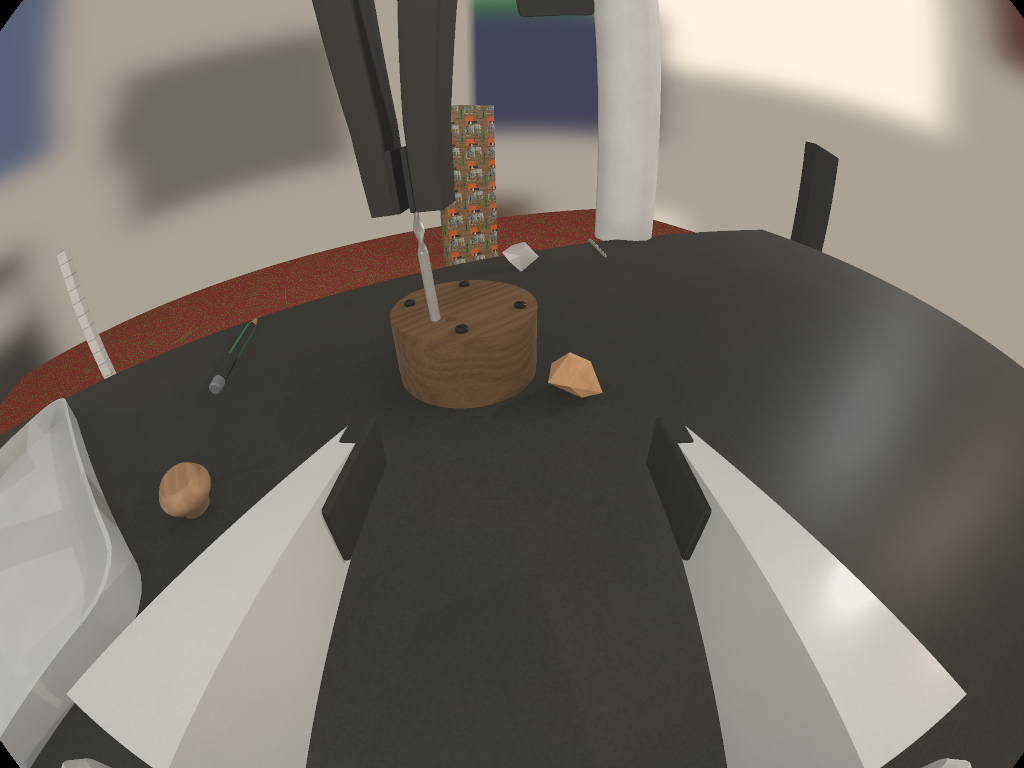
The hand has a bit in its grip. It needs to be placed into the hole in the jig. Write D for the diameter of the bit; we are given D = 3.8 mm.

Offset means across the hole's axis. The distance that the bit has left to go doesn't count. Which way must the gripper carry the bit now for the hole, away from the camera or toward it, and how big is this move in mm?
Away from the camera, 16.1 mm.

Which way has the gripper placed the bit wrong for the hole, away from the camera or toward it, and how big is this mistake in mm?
Toward the camera, 16.1 mm.

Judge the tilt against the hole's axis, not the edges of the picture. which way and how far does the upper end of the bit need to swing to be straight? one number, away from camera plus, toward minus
+3°

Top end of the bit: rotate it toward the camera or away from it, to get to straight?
Away

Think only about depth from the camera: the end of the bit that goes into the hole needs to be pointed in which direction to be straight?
Toward the camera

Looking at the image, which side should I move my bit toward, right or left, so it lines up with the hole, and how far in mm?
Right, 6.1 mm

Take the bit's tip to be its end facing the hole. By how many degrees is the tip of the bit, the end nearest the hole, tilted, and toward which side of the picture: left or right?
4° to the right
